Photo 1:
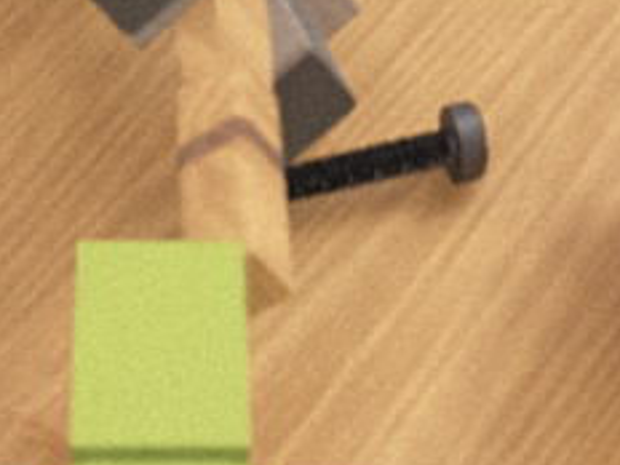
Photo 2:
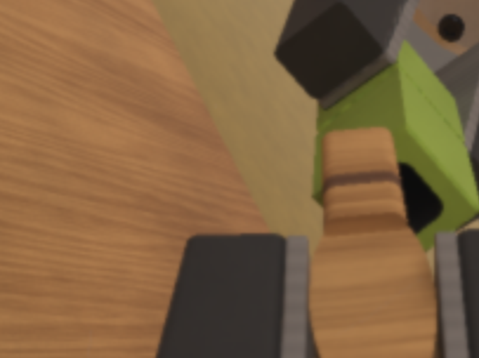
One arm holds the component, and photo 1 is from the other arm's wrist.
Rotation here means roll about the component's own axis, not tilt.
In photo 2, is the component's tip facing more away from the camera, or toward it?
away
